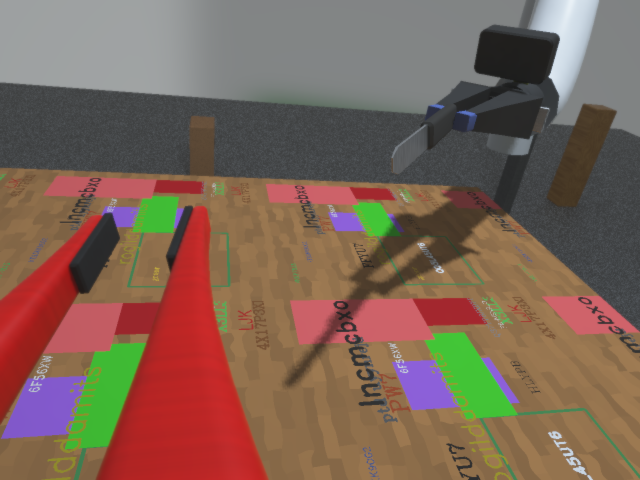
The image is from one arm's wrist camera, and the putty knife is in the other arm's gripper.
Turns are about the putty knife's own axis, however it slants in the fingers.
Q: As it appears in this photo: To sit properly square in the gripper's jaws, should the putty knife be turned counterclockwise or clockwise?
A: Clockwise

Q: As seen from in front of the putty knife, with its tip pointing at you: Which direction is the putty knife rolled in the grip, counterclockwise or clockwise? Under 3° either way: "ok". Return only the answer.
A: Counterclockwise

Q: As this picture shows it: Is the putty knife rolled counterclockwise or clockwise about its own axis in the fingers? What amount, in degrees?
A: 12° counterclockwise
